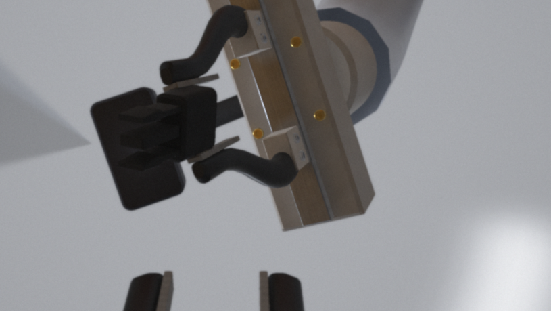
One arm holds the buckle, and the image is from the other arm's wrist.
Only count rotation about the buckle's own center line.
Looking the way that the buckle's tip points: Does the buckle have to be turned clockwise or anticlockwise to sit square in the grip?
clockwise
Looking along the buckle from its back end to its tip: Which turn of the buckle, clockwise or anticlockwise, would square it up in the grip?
clockwise
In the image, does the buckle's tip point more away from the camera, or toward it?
toward
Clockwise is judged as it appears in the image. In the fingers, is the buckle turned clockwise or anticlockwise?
clockwise
